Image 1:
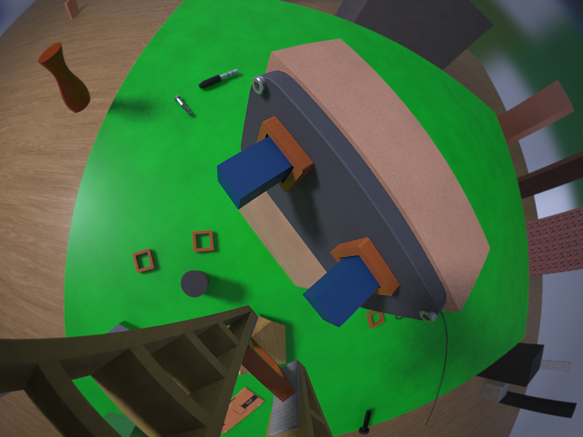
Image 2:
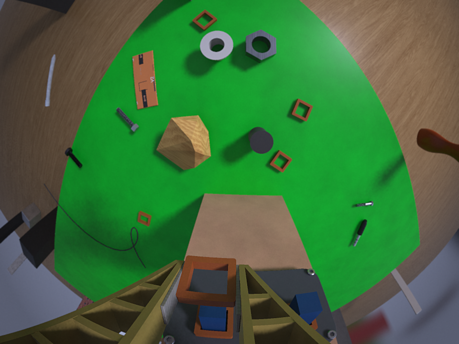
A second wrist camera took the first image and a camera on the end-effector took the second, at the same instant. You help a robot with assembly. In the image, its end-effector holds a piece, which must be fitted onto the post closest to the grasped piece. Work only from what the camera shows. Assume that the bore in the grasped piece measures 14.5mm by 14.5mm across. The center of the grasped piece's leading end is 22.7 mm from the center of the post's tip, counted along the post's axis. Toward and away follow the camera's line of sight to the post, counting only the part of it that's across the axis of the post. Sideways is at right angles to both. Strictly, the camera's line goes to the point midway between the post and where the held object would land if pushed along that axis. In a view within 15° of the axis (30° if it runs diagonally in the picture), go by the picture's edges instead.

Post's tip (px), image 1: (319, 310)
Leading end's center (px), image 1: (267, 357)
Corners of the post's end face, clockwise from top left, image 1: (302, 294), (315, 298), (339, 327), (323, 319)
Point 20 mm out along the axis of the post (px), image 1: (272, 350)
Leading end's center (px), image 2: (208, 283)
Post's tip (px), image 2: (213, 306)
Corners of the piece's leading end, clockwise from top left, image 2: (188, 262), (235, 265), (235, 307), (177, 302)
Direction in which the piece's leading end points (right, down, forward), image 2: [-0.02, 0.93, 0.37]
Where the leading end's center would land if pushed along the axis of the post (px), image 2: (211, 307)
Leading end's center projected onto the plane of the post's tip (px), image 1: (321, 312)

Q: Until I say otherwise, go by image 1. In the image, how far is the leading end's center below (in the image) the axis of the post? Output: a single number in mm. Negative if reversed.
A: 0.8

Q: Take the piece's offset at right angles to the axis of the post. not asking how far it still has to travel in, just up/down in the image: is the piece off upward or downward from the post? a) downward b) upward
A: a

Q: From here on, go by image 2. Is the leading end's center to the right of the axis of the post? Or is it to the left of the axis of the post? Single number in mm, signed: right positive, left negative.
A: -0.8
